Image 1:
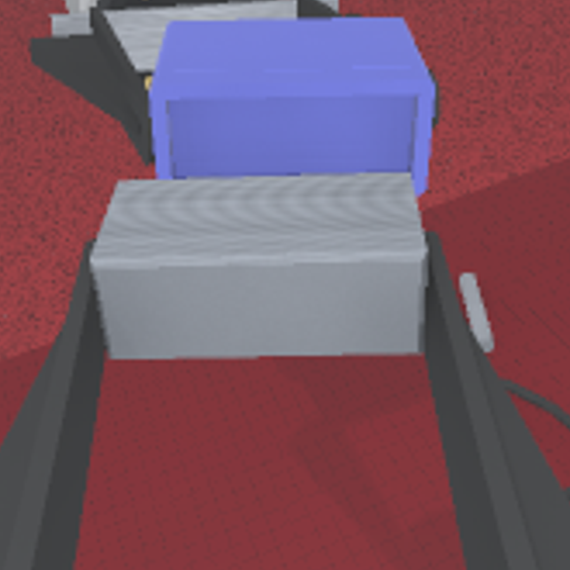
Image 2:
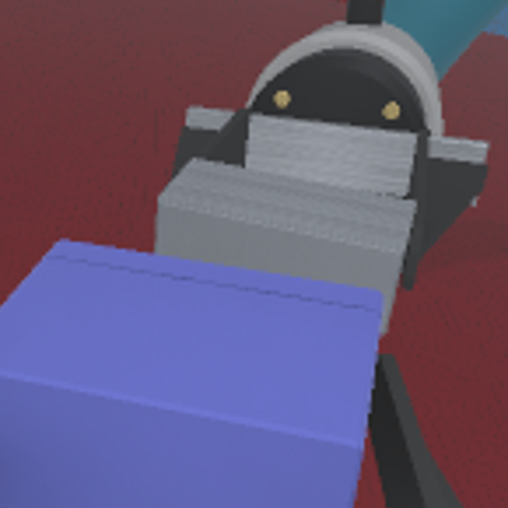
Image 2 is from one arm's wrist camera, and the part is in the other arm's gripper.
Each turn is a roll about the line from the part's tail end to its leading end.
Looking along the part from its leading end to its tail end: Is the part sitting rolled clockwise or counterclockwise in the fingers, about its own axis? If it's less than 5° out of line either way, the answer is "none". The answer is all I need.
none
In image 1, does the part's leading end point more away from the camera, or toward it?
away
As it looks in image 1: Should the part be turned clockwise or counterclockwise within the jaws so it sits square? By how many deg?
2° clockwise
